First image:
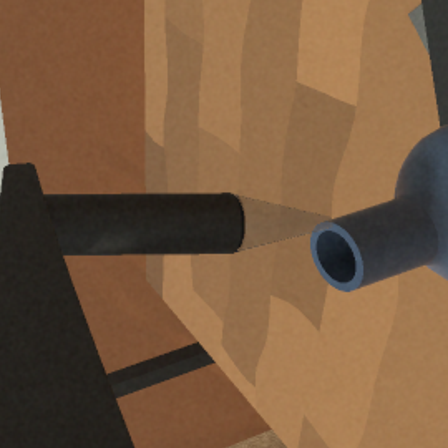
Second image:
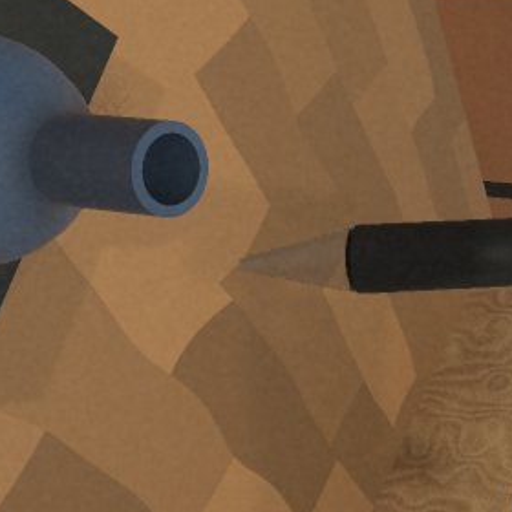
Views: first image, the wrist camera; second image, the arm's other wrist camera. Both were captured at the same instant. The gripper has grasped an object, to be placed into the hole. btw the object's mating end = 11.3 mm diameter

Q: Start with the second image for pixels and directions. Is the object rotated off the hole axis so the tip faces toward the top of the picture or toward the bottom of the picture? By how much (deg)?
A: 9 degrees down
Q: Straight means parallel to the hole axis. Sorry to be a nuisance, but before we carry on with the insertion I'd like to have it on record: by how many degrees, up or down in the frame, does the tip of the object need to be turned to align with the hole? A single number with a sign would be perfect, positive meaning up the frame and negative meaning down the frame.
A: +9°
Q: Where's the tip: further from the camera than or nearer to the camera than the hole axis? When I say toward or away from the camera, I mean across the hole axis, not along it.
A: further
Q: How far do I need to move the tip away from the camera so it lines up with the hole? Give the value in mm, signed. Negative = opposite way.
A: -8
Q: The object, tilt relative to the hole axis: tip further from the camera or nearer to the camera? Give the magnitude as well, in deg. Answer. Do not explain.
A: 17 degrees nearer
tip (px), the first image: [330, 222]
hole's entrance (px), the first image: [335, 256]
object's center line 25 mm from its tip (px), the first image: [204, 223]
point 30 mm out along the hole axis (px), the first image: [216, 296]
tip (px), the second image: [241, 264]
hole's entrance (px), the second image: [172, 169]
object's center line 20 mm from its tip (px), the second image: [360, 259]
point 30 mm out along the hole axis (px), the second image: [335, 185]
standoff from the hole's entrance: 9 mm
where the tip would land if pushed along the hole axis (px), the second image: [196, 258]
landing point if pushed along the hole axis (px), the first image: [367, 210]
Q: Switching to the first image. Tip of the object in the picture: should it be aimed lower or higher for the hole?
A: higher
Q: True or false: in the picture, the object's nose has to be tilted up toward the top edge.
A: True
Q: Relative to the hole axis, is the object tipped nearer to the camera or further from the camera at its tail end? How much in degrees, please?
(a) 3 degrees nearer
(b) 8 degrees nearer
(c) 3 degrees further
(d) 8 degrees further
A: d
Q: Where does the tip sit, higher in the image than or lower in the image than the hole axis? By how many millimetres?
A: 7 mm higher
